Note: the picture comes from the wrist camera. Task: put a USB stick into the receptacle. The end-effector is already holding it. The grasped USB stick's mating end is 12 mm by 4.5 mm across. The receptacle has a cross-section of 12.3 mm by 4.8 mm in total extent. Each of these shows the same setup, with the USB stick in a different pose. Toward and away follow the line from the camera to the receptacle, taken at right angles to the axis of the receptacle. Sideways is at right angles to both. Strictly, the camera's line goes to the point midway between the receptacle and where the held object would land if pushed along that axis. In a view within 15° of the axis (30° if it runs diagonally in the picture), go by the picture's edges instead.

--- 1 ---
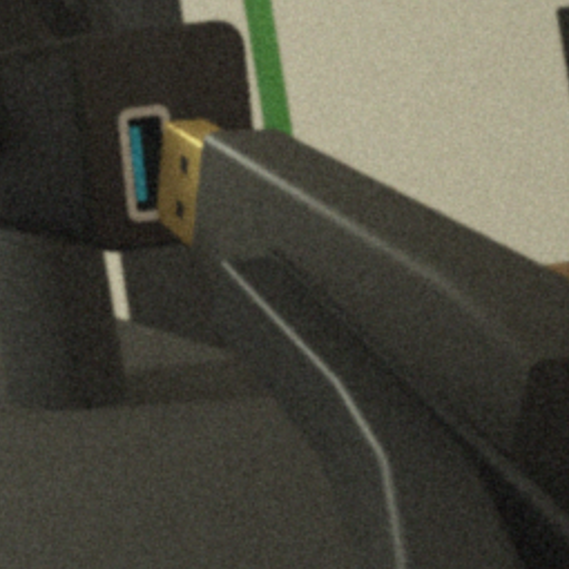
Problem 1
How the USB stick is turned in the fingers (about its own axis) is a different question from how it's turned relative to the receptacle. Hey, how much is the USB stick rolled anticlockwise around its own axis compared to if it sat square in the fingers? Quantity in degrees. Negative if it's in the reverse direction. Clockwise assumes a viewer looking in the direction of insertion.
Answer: 0
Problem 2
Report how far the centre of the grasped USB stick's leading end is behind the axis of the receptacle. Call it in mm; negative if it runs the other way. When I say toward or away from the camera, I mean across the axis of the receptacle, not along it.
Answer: -4
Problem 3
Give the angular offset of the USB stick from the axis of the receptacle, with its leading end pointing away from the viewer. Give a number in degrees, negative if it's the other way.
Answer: 12
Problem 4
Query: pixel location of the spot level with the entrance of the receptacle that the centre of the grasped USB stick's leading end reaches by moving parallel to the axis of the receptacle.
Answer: [120, 165]
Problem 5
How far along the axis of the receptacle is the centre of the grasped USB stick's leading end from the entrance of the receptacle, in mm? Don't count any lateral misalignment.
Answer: 11 mm

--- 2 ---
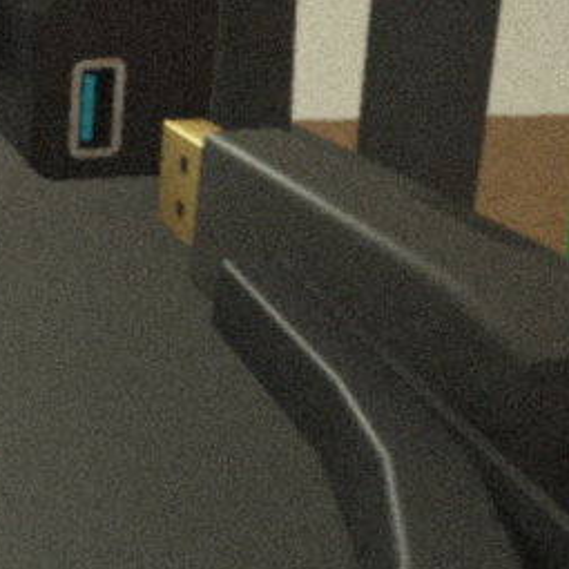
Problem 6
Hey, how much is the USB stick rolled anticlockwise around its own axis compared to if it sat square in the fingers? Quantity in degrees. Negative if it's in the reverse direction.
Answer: 0
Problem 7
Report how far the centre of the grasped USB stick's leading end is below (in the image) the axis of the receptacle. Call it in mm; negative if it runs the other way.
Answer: 0
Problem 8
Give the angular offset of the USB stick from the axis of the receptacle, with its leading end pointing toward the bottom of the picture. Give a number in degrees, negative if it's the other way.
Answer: 0
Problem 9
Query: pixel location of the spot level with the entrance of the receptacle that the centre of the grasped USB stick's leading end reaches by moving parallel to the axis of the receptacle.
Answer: [96, 108]
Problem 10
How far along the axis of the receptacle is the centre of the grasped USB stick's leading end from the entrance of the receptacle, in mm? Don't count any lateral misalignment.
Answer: 26 mm

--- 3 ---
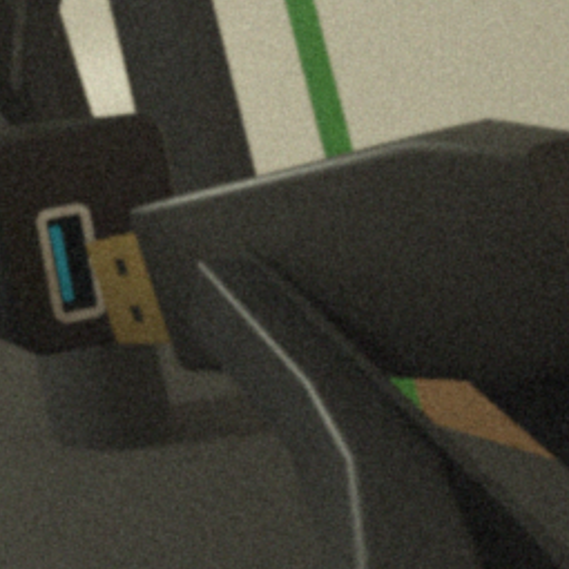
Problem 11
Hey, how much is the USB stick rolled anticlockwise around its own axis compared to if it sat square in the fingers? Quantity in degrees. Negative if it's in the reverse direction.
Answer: 11
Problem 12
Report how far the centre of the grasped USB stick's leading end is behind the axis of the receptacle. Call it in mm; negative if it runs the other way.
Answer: 1
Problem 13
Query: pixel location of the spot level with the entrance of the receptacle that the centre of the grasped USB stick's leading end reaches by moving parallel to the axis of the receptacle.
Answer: [75, 279]
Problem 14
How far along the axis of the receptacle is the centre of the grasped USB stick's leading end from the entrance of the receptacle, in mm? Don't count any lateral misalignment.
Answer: 9 mm

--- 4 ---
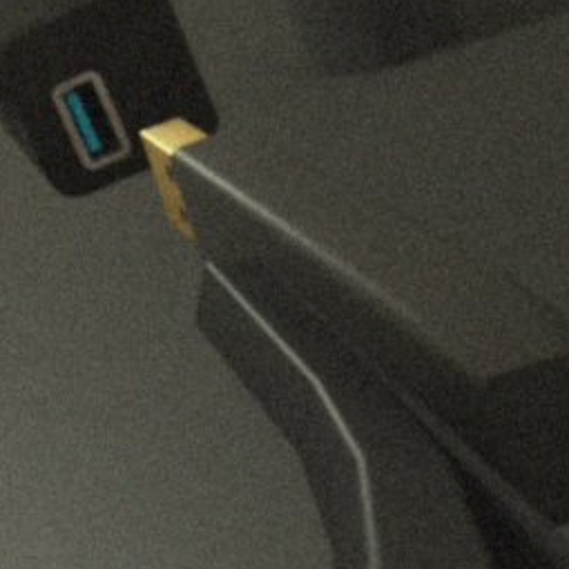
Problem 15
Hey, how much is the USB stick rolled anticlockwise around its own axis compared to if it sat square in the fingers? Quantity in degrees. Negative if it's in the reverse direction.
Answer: 20
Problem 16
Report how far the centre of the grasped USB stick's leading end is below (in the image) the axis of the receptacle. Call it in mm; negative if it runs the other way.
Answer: -3
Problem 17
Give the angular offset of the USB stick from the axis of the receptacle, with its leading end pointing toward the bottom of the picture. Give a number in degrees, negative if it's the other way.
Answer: -1
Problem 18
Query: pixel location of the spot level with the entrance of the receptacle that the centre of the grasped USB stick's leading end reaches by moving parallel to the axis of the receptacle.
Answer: [91, 104]
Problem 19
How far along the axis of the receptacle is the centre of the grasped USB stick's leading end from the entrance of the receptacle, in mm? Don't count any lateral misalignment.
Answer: 30 mm

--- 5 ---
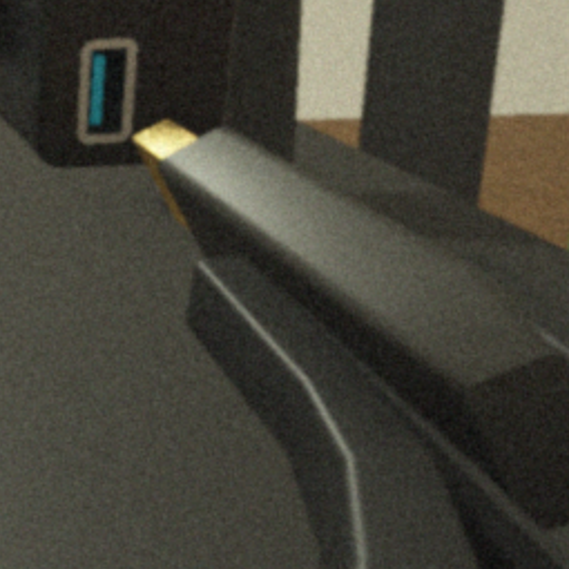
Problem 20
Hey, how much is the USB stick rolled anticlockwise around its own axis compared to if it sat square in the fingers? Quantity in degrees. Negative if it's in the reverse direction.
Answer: 28
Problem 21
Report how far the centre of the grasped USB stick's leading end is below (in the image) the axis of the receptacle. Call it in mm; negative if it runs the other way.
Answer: 4
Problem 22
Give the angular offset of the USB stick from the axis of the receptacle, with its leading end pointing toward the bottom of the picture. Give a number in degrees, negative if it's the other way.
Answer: 0
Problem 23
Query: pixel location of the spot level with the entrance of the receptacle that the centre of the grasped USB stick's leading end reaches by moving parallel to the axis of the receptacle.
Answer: [105, 120]
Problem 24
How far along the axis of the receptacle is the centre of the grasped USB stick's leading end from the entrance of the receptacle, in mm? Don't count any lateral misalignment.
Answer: 20 mm

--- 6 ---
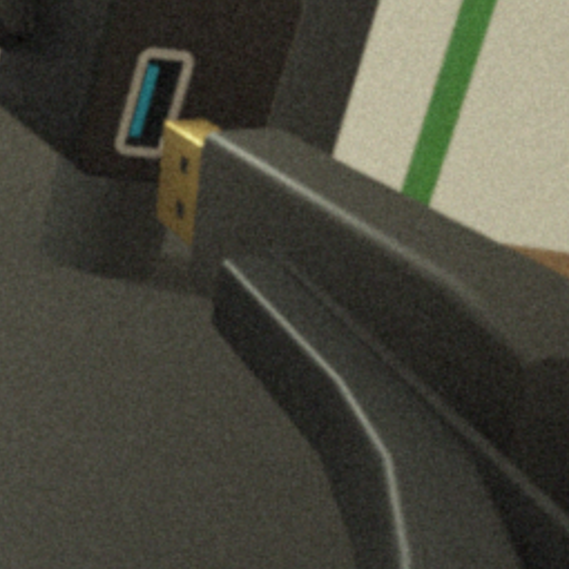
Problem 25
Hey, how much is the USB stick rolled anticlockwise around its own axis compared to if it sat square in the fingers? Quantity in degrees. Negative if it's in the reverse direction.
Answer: 0
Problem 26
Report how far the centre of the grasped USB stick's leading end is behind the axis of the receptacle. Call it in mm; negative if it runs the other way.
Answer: -2
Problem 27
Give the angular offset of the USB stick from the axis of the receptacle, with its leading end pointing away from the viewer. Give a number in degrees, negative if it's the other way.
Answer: 4
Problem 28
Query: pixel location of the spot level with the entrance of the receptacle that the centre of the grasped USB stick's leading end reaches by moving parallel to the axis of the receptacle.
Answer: [116, 128]
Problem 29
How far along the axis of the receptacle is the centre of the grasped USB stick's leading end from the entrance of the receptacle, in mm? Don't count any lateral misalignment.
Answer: 16 mm
